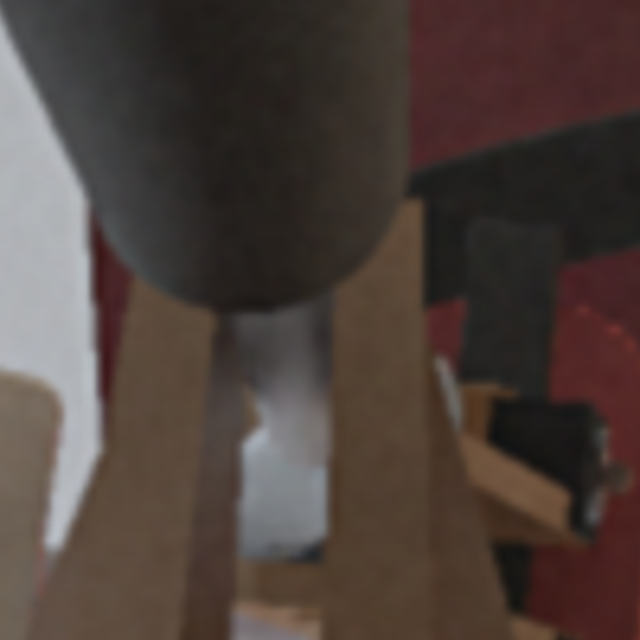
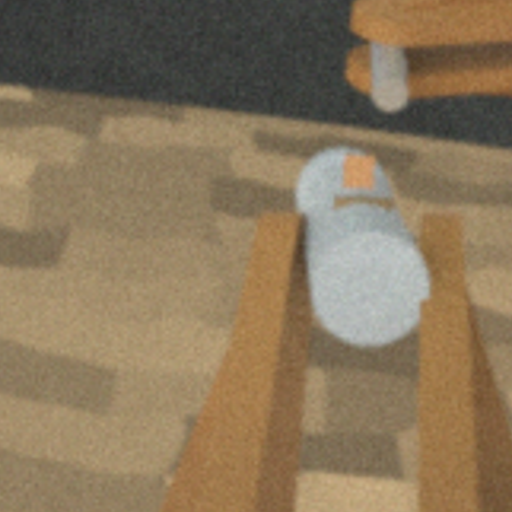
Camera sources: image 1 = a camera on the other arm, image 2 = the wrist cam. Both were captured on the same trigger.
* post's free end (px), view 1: [310, 426]
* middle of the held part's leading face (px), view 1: [386, 406]
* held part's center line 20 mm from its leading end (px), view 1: [317, 463]
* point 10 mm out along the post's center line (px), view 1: [317, 455]
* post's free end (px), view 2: [390, 94]
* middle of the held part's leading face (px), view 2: [342, 193]
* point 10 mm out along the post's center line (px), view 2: [391, 120]
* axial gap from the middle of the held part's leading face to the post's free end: 26 mm
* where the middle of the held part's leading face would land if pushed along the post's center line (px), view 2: [344, 117]
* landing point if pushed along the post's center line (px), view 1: [381, 322]
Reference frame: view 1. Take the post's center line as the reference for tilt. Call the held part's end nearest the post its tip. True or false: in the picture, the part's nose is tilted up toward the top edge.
True
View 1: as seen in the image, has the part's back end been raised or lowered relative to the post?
it's been lowered.
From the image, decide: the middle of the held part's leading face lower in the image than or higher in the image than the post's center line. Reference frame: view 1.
higher
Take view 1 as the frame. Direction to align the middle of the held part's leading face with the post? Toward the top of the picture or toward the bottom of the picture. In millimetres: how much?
7 mm down
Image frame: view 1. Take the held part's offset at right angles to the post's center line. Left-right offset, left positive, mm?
-5 mm
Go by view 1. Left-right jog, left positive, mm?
5 mm
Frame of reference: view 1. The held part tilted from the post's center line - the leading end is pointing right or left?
right
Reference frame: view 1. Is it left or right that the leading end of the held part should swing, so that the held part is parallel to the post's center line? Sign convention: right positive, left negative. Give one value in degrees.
-19
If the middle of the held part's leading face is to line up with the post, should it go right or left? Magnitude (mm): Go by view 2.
8 mm right
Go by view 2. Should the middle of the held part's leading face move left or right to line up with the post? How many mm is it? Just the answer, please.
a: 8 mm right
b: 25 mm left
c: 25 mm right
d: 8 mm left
a
